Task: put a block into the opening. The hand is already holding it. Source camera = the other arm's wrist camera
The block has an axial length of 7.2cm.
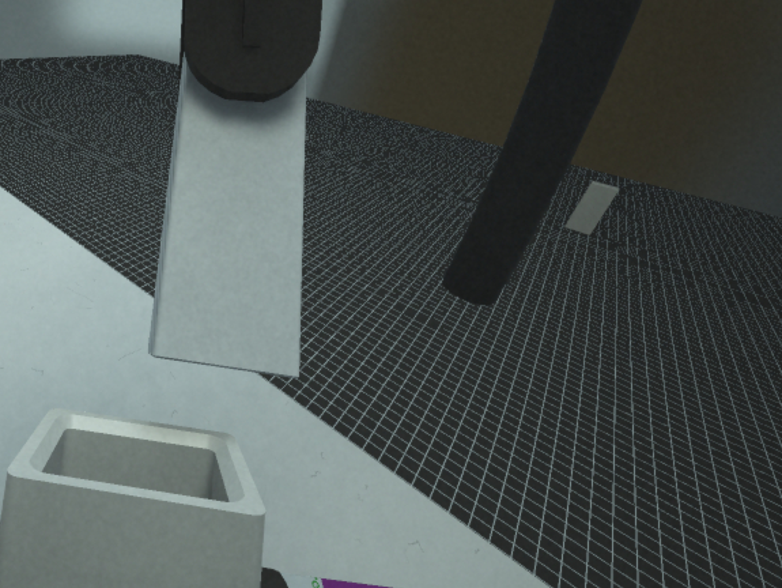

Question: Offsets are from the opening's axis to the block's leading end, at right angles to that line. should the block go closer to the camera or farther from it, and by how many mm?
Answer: closer to the camera, 12.8 mm

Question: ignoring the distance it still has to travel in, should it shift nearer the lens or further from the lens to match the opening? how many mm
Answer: nearer the lens, 12.8 mm
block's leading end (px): [215, 364]

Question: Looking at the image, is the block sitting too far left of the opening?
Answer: No

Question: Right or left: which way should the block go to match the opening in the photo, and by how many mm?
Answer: Left, 10.1 mm
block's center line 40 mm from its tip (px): [233, 141]

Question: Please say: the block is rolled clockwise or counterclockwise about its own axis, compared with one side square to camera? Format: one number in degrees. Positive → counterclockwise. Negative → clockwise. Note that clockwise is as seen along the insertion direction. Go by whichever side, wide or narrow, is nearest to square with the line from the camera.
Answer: 11
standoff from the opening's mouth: 10.0 mm
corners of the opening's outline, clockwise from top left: [67, 417], [215, 439], [232, 496], [39, 465]

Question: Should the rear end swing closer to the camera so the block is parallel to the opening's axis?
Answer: yes

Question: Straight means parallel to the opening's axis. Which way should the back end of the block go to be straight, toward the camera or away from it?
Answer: Toward the camera, by 10°.
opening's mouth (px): [137, 450]
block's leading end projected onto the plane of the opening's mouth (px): [210, 429]
